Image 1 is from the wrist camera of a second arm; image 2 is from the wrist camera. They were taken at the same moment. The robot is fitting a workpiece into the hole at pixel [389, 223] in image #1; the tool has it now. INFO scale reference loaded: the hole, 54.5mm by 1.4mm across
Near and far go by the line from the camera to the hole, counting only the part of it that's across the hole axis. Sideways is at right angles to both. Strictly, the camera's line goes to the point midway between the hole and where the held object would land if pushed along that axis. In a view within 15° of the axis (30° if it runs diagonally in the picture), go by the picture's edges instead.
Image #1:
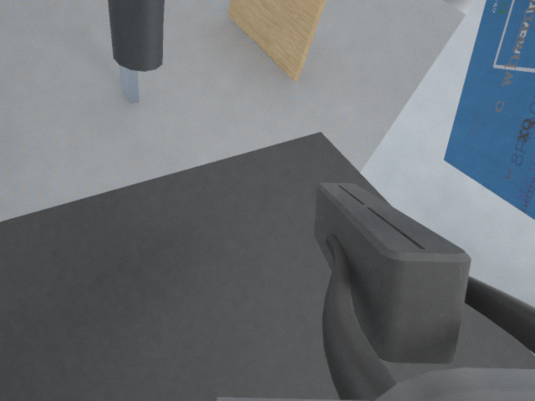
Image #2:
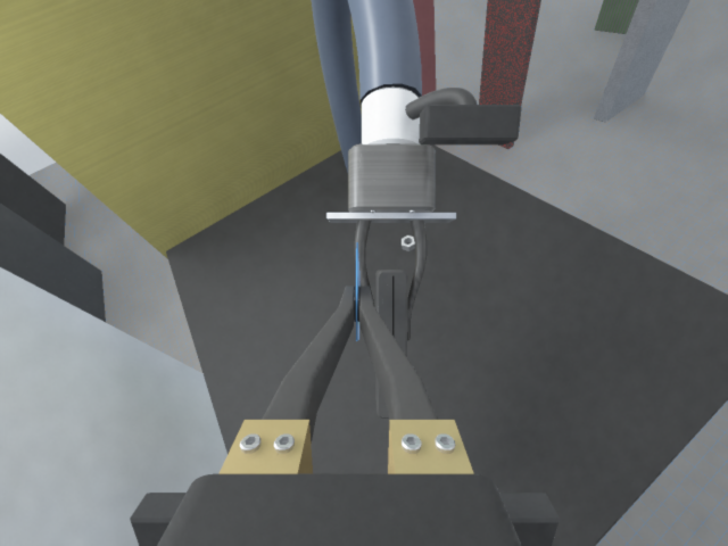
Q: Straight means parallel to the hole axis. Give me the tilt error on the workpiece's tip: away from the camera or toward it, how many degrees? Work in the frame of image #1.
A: Away from the camera, 12°
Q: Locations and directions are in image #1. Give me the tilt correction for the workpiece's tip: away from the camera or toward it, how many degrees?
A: Toward the camera, 12°
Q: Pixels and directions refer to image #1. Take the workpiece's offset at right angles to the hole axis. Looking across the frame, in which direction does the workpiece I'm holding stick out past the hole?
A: To the right.
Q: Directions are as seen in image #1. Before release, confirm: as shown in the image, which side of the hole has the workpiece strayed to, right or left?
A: Right
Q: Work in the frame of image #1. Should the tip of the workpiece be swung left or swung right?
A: It should be swung right.
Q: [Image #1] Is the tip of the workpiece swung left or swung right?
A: It's swung left.
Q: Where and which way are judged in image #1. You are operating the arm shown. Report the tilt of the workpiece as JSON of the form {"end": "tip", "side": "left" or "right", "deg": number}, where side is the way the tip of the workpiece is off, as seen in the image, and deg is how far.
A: {"end": "tip", "side": "left", "deg": 6}
